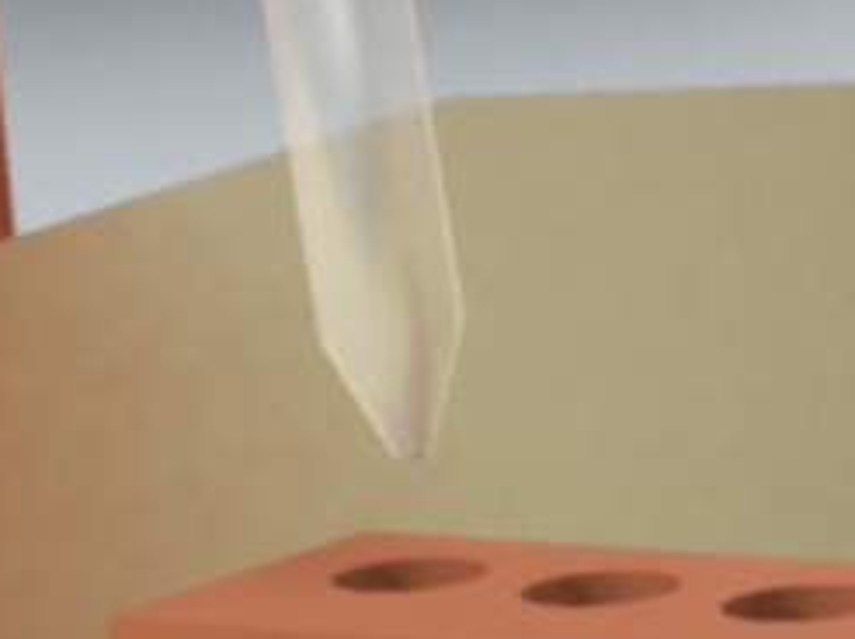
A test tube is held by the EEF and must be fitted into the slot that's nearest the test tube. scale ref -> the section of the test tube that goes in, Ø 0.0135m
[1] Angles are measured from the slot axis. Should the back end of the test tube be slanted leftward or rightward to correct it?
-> It should be slanted rightward.
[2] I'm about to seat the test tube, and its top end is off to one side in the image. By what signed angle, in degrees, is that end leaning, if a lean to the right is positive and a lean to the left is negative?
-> -5°
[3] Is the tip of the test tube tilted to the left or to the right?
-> The tip is tilted to the right.
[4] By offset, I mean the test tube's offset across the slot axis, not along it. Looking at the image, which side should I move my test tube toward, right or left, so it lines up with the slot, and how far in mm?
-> Left, 1.3 mm
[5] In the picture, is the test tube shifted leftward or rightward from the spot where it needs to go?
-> It's shifted rightward.
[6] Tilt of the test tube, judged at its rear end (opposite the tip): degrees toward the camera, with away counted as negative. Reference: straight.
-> -4°
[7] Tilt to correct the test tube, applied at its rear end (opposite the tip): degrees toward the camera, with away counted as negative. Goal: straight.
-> 4°
